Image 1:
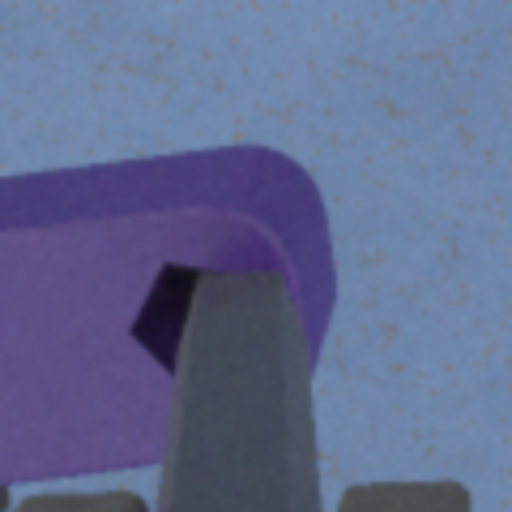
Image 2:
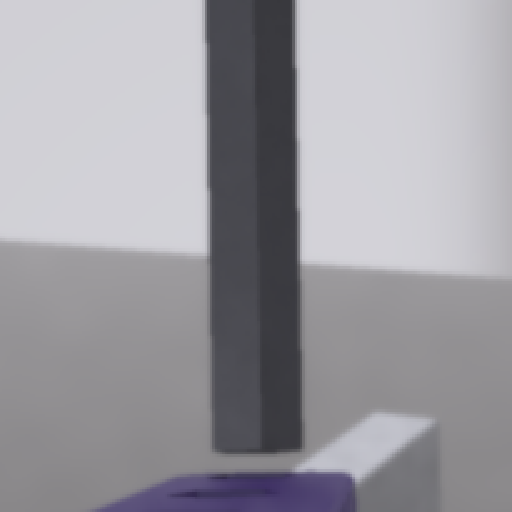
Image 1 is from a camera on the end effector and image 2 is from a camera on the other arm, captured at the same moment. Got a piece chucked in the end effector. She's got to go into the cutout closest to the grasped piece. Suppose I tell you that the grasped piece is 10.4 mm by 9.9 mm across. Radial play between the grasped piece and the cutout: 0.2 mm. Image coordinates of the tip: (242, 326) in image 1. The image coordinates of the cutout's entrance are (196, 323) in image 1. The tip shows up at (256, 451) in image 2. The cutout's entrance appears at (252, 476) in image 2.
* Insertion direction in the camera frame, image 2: [0.02, 1.00, 0.09]
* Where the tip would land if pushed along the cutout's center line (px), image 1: (246, 319)
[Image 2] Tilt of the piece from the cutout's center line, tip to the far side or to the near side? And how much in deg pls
Near side, 6 degrees
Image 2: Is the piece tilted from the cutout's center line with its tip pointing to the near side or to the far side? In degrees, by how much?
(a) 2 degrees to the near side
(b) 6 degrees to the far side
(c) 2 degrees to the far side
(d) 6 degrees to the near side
d
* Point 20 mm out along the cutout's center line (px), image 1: (163, 385)
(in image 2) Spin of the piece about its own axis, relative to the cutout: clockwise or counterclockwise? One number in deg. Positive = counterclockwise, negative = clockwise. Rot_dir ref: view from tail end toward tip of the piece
11
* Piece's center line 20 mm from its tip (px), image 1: (240, 385)
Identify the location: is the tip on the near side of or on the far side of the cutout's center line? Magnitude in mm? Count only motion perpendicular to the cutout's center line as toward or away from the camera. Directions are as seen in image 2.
Far side, 4.0 mm
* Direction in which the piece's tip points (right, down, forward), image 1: [-0.14, -0.21, 0.97]
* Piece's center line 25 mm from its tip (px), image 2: (253, 235)
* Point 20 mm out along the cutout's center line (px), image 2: (247, 297)
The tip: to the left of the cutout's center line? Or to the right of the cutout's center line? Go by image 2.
Right
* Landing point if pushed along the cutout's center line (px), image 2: (257, 474)
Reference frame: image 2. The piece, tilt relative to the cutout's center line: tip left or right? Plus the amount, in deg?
Left, 1 degree
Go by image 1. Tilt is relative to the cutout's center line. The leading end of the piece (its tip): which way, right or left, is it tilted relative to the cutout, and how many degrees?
Left, 6°
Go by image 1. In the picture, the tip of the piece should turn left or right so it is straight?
right
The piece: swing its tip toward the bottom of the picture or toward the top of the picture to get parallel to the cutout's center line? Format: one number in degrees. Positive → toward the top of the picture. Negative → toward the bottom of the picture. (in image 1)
1
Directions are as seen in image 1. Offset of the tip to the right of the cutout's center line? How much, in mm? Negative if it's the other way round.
4.1
